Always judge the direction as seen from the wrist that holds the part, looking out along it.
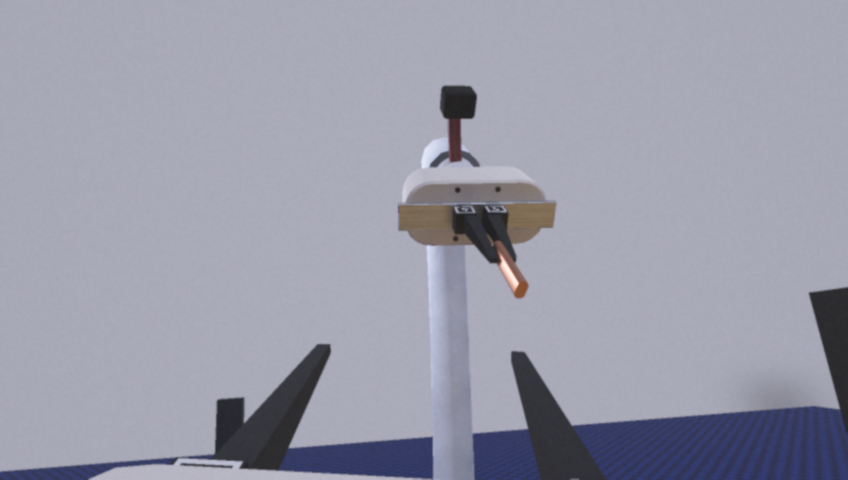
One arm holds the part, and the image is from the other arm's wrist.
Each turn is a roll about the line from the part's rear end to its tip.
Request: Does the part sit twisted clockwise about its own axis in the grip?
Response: No

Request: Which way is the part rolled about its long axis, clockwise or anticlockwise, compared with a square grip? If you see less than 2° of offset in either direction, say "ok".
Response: Anticlockwise

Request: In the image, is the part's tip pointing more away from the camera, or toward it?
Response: Toward
